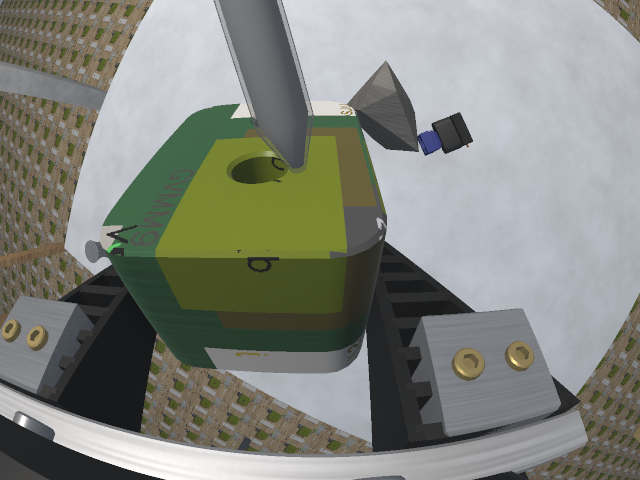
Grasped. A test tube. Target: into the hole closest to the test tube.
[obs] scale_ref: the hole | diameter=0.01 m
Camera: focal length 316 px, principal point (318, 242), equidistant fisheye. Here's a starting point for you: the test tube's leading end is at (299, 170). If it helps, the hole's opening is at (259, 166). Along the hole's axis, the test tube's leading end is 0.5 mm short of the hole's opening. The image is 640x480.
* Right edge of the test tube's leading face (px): (305, 168)
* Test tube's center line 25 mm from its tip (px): (253, 19)
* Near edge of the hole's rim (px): (258, 181)
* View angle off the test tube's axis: 69°
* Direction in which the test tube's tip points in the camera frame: [0.24, 0.79, 0.56]
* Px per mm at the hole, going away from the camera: 2.8
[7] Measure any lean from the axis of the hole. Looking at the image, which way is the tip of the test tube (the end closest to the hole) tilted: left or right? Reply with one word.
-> right
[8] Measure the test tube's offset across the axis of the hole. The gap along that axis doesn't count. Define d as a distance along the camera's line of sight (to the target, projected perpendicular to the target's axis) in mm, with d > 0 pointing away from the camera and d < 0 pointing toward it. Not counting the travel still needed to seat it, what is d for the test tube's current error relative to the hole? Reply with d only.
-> -4
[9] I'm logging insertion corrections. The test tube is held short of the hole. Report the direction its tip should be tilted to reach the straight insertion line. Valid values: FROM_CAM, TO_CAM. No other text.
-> FROM_CAM
